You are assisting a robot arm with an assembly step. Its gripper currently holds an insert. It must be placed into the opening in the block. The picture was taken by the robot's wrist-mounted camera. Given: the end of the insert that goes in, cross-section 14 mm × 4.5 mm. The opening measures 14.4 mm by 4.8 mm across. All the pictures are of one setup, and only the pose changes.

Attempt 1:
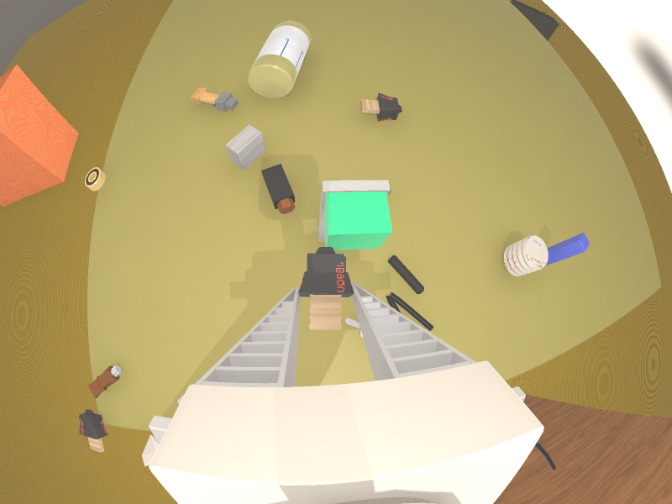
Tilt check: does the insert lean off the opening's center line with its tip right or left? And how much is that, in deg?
right, 4°
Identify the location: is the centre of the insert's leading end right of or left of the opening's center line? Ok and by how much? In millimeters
left, 20 mm
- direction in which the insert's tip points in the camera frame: [0.00, -0.96, 0.27]

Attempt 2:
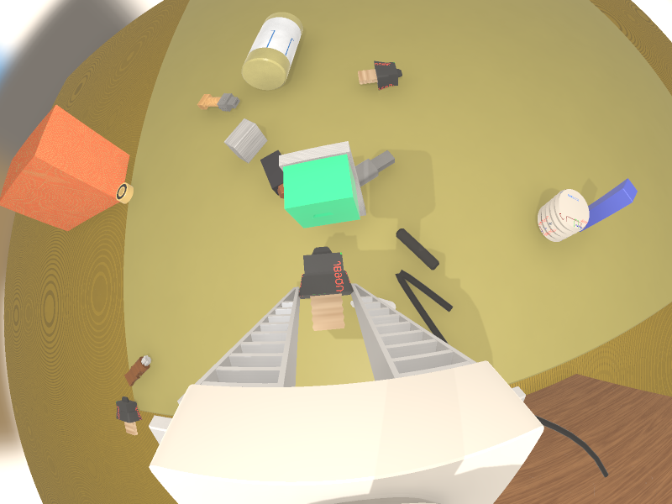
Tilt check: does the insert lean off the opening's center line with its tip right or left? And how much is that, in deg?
0°
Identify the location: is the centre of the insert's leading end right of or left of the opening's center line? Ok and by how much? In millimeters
left, 3 mm
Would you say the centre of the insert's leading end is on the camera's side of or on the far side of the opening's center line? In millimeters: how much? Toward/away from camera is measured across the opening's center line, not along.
far side, 10 mm
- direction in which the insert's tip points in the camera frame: [-0.09, -0.96, 0.25]

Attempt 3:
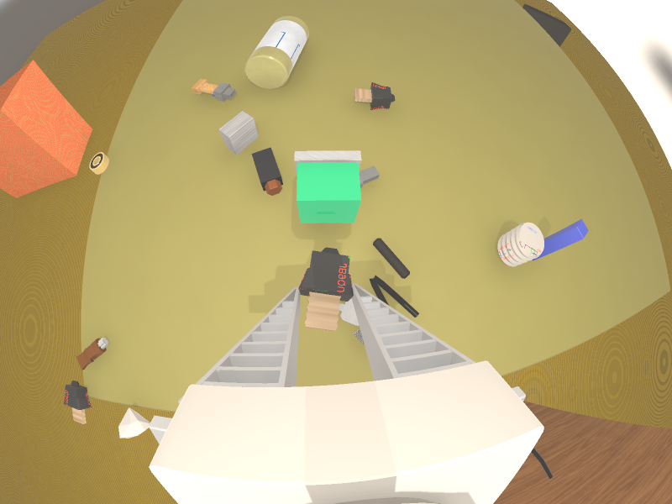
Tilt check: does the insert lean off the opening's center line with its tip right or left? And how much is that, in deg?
right, 9°
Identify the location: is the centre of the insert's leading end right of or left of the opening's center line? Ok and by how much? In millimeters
right, 3 mm
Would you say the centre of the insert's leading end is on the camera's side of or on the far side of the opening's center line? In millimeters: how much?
0 mm
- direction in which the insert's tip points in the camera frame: [0.13, -0.93, 0.35]

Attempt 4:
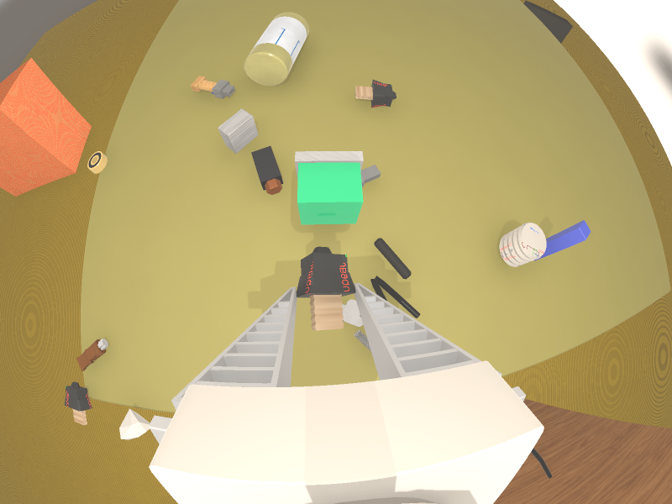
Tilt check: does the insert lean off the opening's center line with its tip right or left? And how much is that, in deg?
left, 2°
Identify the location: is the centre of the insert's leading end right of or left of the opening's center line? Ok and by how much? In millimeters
left, 3 mm
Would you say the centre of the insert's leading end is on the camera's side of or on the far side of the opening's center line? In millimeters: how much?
0 mm
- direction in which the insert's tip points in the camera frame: [-0.07, -0.96, 0.26]

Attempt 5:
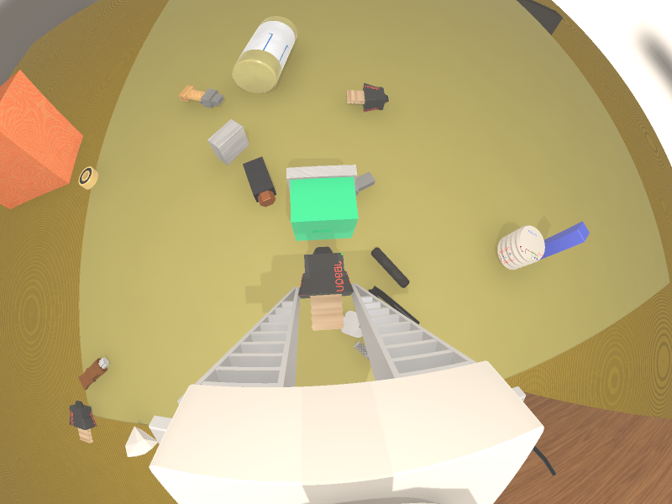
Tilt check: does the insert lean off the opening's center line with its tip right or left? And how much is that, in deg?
0°
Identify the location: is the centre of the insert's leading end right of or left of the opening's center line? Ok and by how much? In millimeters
0 mm
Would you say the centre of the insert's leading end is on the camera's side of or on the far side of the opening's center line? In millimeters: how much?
0 mm
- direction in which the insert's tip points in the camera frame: [-0.07, -0.96, 0.26]

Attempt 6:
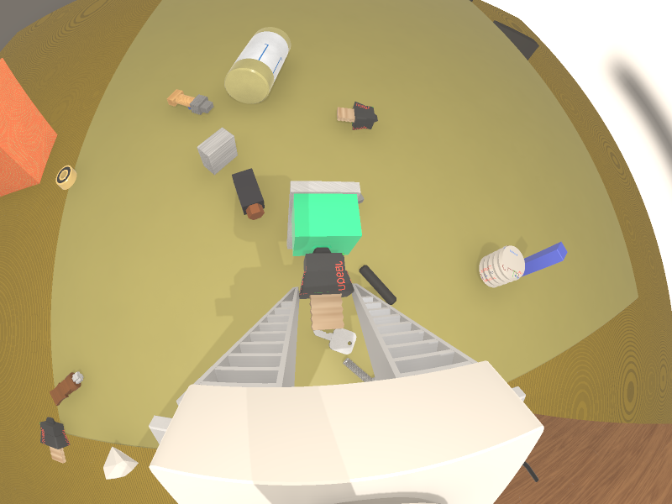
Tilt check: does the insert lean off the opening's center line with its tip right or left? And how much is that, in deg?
0°
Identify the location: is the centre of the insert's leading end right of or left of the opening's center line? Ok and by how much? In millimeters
0 mm
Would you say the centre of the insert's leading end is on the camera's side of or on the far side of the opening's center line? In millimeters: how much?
0 mm
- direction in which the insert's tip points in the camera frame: [-0.07, -0.95, 0.31]

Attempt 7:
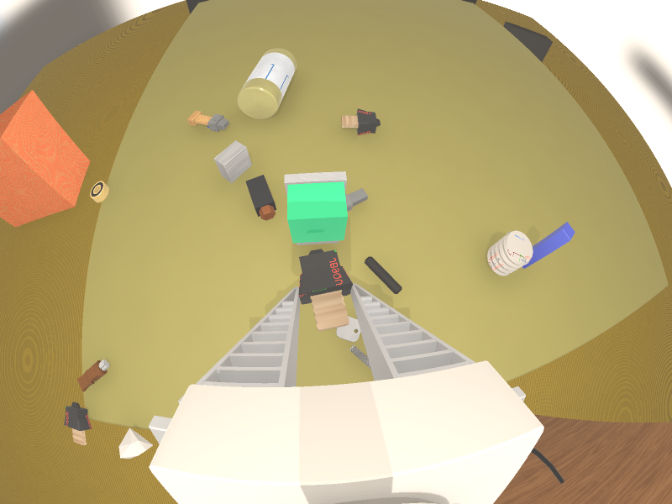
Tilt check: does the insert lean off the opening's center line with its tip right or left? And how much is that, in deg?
left, 9°
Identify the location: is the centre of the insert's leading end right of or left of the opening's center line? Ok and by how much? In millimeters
left, 1 mm
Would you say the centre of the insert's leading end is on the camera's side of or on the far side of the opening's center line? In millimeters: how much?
camera's side, 11 mm
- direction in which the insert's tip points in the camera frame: [-0.22, -0.88, 0.43]

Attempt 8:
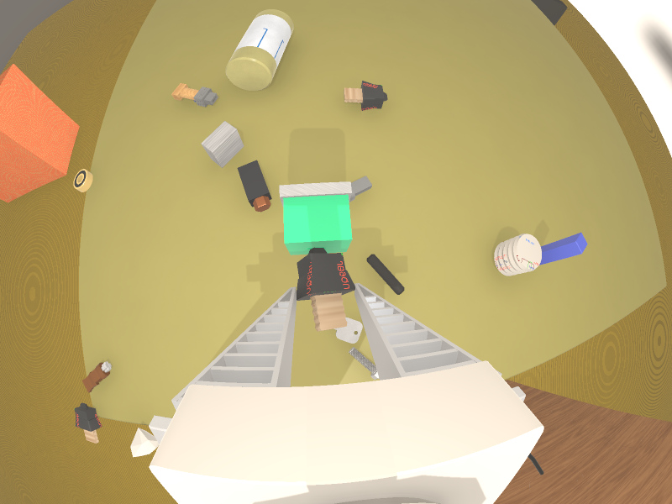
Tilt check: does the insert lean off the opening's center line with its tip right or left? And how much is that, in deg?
left, 6°
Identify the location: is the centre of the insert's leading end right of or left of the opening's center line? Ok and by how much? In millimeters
right, 1 mm
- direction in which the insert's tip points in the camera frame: [-0.18, -0.94, 0.29]
